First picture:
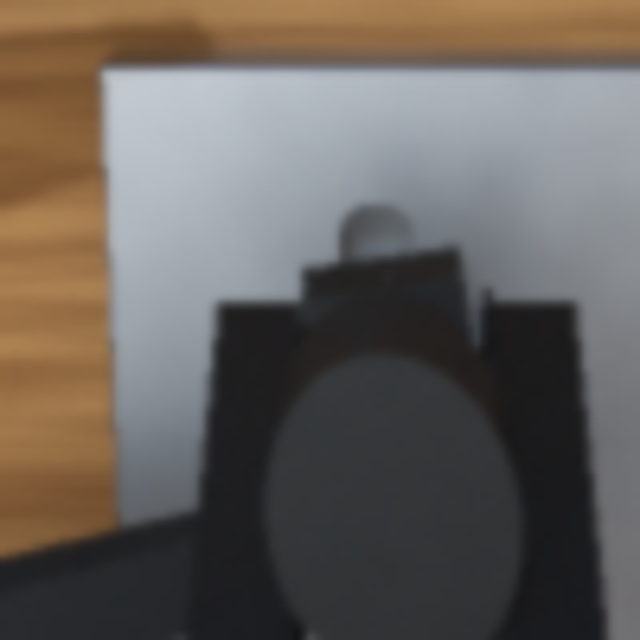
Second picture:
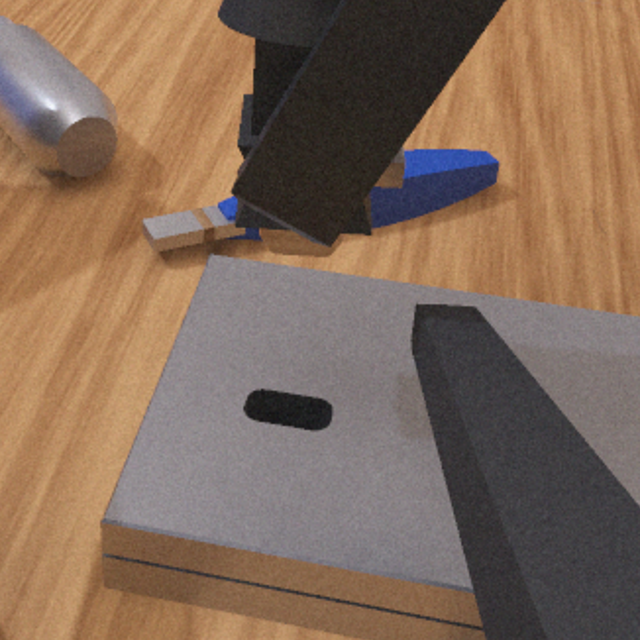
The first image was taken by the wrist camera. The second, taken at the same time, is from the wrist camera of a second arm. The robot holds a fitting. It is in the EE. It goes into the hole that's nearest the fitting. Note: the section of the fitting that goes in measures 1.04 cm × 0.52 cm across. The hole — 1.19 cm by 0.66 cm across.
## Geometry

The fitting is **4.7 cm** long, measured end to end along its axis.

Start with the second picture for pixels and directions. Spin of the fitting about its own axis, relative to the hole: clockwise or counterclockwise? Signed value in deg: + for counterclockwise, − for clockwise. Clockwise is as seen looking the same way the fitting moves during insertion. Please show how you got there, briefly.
Across its leading end, its midline runs from (268, 244) to (333, 248)
Matched to the hole, that would run from (268, 242) to (333, 251)
So it's rolled about 8° counterclockwise
Answer: 8

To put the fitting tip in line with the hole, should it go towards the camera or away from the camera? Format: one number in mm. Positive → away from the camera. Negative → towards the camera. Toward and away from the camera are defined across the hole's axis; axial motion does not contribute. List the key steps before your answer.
The second picture: leading end at (300, 246), hole at (288, 409)
The first picture: leading end at (394, 334), hole at (376, 268)
Let g be the gap along the axis, d the offset away from the second picture's camera, and s the offset to the right in the second picture
s ≈ 0.0 mm
In the second picture it looks 20.0 mm out along the axis: 0.74 g + 0.67 d = 20.0
In the first picture it looks 1.7 mm across the axis (right is positive): 0.99 d + 0.16 s = 1.7
Solving: g = 25.5 mm, d = 1.7 mm
Answer: -1.7

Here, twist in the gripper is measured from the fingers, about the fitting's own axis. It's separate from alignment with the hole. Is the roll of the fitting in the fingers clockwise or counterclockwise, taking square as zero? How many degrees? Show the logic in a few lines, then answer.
Across its leading end, its midline runs from (268, 244) to (333, 248)
Square in the fingers, that would run from (268, 242) to (333, 251)
So it's rolled about 8° counterclockwise
Answer: Counterclockwise, 8°
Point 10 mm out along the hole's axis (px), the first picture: (375, 293)
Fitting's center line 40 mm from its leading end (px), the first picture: (394, 487)
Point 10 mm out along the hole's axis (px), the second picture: (292, 351)
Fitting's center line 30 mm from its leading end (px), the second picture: (317, 19)
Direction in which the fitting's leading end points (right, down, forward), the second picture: [-0.02, 0.82, 0.57]
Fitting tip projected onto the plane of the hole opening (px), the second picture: (289, 401)
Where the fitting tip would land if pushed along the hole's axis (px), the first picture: (394, 266)
